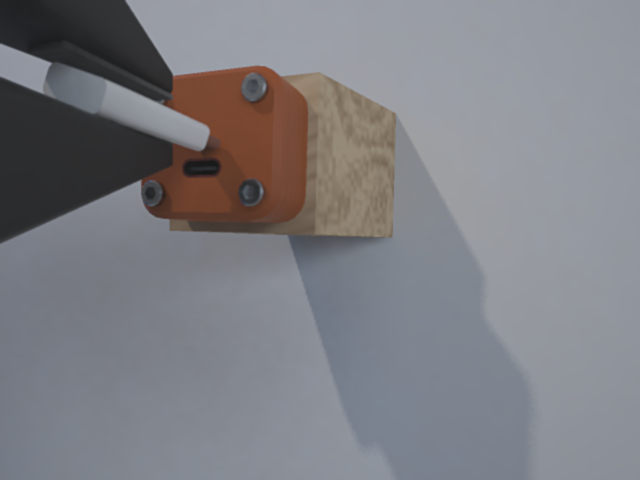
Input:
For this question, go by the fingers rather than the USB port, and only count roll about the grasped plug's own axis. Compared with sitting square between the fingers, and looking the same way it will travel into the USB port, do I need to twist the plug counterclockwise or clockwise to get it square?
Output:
counterclockwise

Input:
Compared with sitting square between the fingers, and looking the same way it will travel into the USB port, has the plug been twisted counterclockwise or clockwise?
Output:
clockwise

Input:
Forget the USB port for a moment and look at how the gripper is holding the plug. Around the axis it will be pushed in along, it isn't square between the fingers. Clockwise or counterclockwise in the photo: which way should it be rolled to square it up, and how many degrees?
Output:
counterclockwise, 21 degrees

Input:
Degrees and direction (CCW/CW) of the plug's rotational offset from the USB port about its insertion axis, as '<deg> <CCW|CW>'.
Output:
20 CW

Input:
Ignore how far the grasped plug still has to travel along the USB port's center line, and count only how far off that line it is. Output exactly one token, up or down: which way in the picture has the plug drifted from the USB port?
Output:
up

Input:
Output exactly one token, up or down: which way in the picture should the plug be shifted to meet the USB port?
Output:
down

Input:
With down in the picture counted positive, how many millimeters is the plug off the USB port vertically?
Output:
-6 mm

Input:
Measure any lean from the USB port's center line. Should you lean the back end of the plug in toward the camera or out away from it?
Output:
away

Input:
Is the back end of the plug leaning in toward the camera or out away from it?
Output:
toward

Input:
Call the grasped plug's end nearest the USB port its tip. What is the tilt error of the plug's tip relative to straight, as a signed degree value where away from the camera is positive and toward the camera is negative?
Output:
+4°
